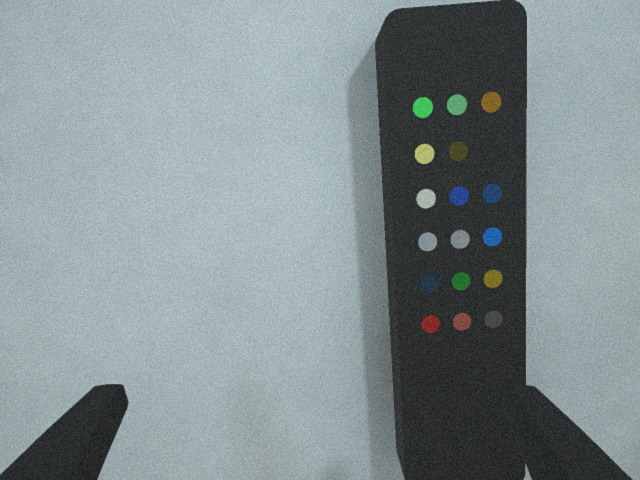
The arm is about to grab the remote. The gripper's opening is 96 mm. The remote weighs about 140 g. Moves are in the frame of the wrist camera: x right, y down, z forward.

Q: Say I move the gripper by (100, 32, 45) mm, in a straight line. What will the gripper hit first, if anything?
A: Nothing

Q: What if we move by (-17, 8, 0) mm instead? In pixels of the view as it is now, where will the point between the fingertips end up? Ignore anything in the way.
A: (247, 427)

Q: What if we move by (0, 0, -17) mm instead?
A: (314, 422)

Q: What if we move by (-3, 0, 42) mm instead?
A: (307, 351)
